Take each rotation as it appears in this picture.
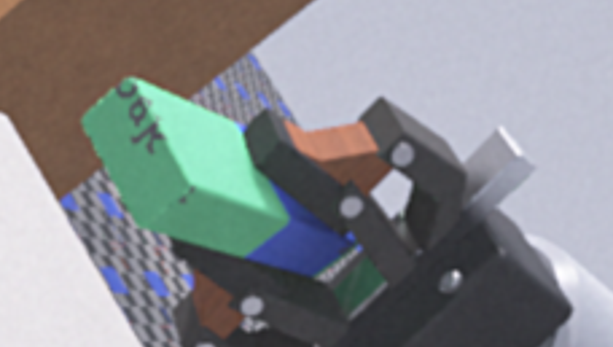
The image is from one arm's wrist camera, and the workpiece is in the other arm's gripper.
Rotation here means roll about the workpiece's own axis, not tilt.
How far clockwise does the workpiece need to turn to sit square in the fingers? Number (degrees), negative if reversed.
-9
